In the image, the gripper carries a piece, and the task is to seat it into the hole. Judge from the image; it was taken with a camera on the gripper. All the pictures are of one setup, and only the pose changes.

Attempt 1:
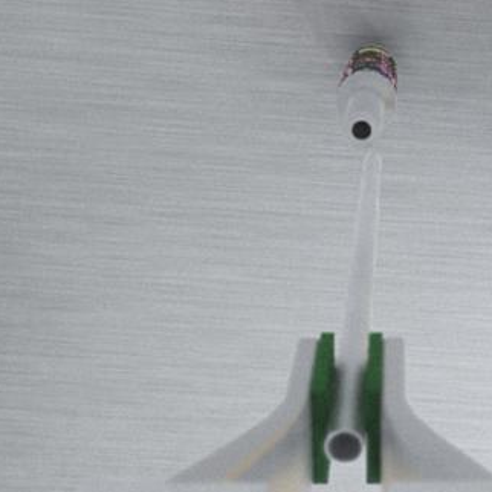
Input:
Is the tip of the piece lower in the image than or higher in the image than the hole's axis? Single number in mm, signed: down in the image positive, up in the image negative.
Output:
8.1

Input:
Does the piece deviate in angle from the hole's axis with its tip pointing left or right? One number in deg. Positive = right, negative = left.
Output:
0

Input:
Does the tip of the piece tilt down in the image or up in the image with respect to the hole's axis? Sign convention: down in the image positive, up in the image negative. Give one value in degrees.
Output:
0

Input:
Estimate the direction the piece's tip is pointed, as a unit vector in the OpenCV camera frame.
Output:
[-0.02, -0.26, 0.96]

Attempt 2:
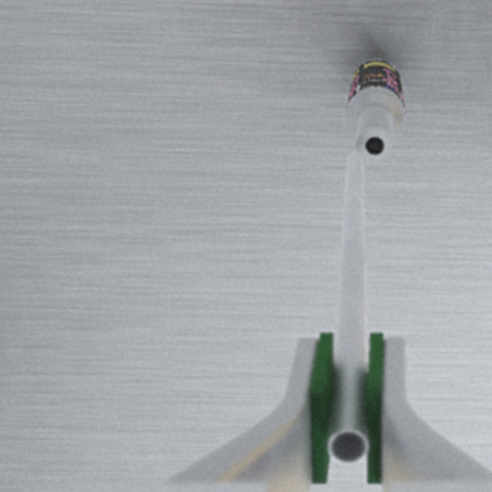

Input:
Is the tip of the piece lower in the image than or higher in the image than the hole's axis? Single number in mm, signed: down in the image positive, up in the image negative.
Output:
1.4

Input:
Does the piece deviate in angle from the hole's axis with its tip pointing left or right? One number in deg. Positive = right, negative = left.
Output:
-1

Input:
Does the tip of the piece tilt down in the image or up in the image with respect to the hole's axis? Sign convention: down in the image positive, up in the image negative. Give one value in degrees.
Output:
0

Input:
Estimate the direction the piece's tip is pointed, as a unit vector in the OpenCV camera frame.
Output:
[-0.05, -0.26, 0.96]

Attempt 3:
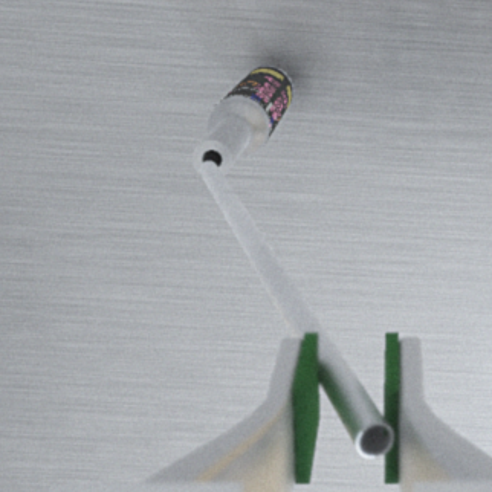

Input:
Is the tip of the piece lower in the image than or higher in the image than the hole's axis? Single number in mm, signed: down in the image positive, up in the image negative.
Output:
1.1

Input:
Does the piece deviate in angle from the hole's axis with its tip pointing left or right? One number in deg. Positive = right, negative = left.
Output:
-20

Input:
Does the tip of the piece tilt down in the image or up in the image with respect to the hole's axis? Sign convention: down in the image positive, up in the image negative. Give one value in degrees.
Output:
0

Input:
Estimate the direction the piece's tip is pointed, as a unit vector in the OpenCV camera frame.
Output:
[-0.36, -0.24, 0.90]

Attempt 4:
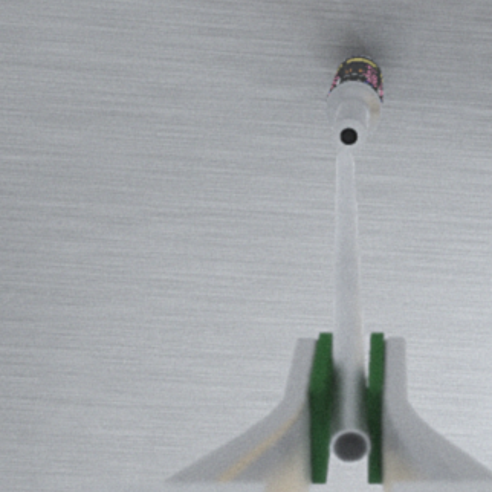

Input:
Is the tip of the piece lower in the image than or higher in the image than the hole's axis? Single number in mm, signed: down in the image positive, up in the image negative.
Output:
1.1

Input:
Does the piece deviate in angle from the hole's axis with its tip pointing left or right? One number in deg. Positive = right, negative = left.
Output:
-3

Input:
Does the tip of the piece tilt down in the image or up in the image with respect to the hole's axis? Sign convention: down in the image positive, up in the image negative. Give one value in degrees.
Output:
0

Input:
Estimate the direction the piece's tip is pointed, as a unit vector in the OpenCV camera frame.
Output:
[-0.08, -0.26, 0.96]

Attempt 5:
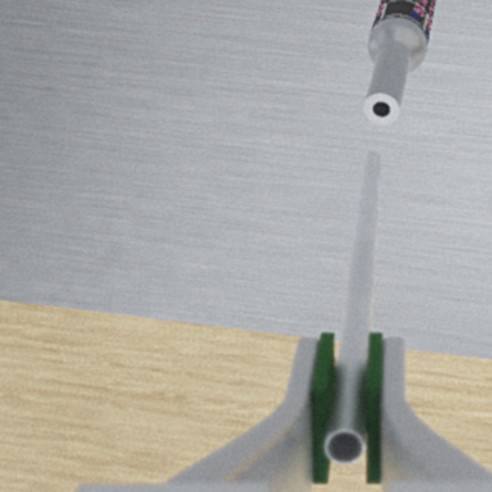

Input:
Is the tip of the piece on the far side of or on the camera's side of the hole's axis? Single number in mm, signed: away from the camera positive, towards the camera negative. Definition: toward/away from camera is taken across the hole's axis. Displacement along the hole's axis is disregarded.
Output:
1.4

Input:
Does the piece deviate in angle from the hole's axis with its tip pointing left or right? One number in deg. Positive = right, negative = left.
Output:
-2

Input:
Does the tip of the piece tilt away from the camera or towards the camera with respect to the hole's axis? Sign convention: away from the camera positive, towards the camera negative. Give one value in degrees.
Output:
21

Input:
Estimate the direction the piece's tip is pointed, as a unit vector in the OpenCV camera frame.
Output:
[-0.02, -0.26, 0.96]

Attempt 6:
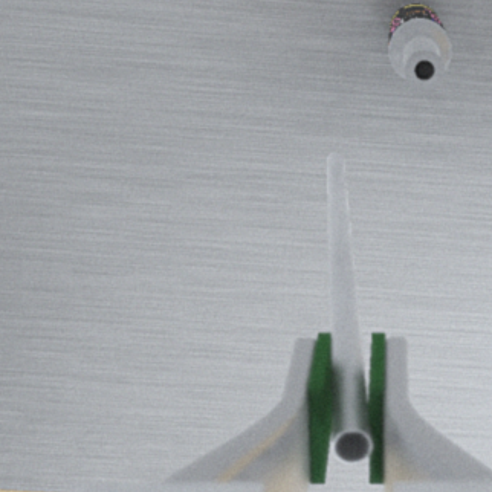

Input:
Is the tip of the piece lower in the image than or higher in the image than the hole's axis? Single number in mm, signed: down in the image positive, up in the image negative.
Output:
24.6

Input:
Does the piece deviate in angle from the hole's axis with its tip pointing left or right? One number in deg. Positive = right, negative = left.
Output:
-5

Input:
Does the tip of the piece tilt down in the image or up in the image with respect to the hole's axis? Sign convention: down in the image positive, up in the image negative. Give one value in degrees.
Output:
0

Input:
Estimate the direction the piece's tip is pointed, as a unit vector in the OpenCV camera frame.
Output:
[-0.10, -0.26, 0.96]

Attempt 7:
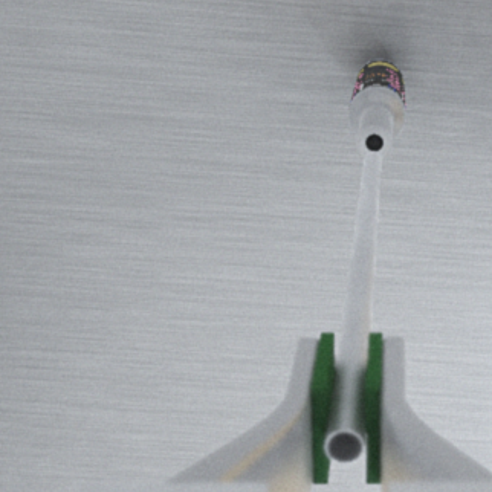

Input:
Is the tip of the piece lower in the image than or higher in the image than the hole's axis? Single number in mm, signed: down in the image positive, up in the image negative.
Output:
0.0

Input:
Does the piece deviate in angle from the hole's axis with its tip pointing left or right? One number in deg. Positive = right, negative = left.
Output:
0

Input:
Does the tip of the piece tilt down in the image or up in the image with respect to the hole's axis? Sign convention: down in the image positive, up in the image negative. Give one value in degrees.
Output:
0

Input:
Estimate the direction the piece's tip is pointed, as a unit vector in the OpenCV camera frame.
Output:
[-0.02, -0.26, 0.96]

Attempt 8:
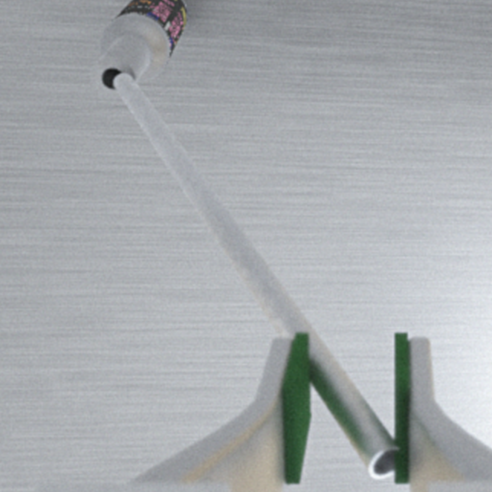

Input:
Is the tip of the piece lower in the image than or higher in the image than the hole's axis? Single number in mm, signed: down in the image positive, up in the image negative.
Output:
0.3

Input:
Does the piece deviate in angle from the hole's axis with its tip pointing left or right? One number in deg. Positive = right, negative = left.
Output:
-20

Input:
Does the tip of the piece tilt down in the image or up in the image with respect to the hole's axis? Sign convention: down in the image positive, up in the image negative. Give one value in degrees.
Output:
-9

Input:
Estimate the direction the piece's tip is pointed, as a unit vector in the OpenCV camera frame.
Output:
[-0.49, -0.42, 0.76]
